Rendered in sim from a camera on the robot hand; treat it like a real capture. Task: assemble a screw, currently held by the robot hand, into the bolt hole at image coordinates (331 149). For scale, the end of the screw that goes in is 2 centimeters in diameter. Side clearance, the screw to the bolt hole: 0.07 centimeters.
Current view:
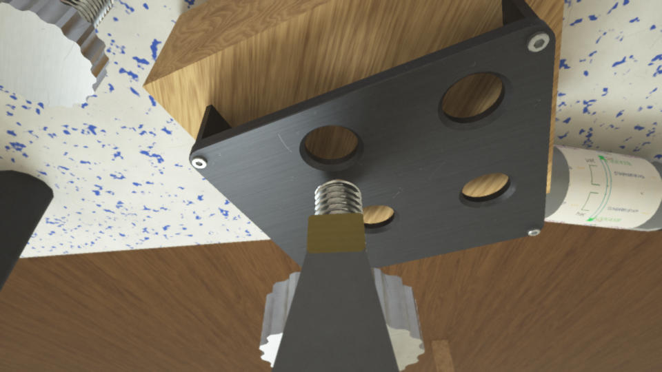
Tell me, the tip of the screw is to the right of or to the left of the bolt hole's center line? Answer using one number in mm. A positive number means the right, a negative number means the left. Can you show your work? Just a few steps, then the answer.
Tip at (338, 194), bolt hole at (331, 149)
Gap along the axis ≈ 7.7 mm
Pushed straight in, it lands at (337, 180)
Its miss has a component of 4.3 px to the right
Scale that way ≈ 2.42 px/mm
Offset = 4.3 / 2.42 = 1.8 mm
So: +1.8

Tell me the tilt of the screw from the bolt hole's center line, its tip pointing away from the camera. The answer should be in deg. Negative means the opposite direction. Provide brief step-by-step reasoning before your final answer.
Tip at (338, 194)
10 mm back along its center line: (338, 213)
If it were straight, that would be at (339, 214)
The difference has a component of 1.2 px nearer to the camera
At about 1.44 px/mm, that's 1.2 / 1.44 = 0.8 mm
Its tail end leans asin(0.8 / 10) = 5° that way, so its tip points further from the camera
So: +5

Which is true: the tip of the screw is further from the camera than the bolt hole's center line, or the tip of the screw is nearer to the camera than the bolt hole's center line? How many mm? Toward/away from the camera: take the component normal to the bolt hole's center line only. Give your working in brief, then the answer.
Tip at (338, 194), bolt hole at (331, 149)
Gap along the axis ≈ 7.7 mm
Pushed straight in, it lands at (337, 180)
Its miss has a component of 31.1 px further from the camera
Scale that way ≈ 1.64 px/mm
Offset = 31.1 / 1.64 = 19.0 mm
So: further, 19.0 mm

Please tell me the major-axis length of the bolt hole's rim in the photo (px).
54 px

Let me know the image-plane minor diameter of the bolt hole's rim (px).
39 px
